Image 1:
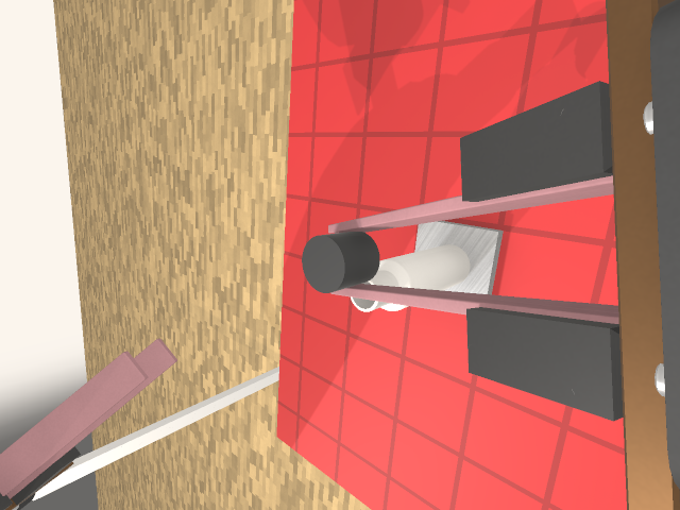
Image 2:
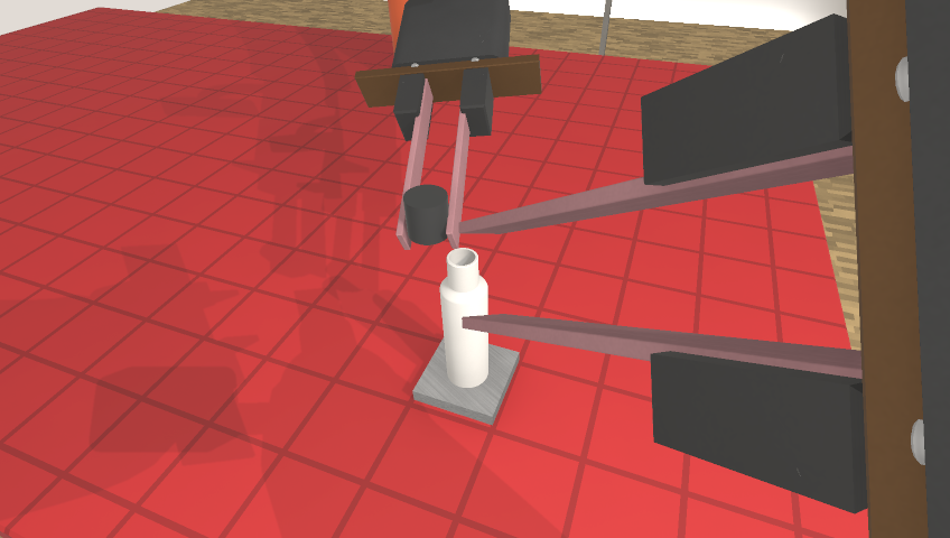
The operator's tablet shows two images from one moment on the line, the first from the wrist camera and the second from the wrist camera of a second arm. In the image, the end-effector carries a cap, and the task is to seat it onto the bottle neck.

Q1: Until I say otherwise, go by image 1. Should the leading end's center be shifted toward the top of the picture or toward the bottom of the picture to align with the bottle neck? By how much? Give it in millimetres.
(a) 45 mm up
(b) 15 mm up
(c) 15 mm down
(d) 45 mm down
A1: c
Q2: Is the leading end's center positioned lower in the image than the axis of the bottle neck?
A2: No
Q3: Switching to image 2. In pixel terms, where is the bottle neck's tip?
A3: (462, 257)
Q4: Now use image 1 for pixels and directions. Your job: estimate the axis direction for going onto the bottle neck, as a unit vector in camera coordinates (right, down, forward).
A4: [0.65, -0.12, 0.75]
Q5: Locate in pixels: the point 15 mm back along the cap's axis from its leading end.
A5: (333, 262)
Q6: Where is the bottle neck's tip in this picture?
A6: (363, 294)
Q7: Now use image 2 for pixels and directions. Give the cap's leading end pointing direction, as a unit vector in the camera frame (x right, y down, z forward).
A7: [0.02, 0.76, 0.65]
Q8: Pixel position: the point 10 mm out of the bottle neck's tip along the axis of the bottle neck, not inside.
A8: (461, 240)
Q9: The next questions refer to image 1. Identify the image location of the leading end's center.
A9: (358, 256)
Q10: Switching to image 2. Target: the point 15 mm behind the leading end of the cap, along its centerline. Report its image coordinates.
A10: (426, 206)
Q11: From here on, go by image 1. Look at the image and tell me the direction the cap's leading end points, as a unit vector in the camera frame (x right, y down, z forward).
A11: [0.65, -0.12, 0.75]
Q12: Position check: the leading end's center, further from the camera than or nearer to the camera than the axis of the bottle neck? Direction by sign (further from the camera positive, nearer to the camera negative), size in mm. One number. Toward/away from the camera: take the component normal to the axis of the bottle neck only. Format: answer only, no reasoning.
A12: -10
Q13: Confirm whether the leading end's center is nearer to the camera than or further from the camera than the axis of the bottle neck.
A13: Nearer
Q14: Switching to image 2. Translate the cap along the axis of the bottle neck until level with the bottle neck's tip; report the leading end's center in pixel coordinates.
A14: (430, 246)
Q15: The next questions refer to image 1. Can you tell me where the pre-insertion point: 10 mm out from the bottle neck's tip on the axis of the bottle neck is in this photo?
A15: (348, 299)
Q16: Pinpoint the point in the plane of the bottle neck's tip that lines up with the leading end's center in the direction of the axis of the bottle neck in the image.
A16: (371, 254)
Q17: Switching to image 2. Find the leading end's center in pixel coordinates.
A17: (429, 232)
